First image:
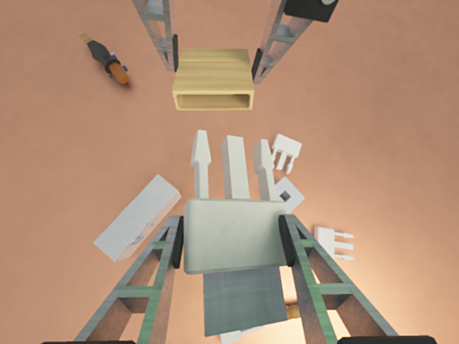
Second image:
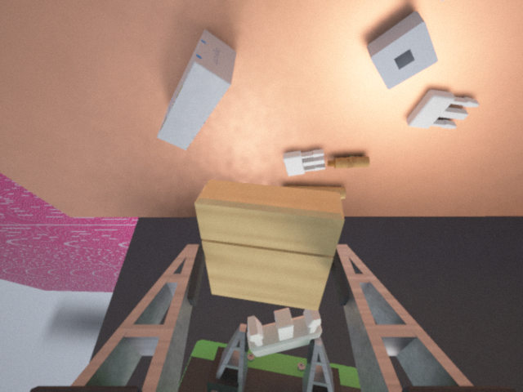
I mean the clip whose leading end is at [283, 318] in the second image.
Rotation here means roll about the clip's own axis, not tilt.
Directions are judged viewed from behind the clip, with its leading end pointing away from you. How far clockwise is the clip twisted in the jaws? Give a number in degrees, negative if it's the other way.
+20
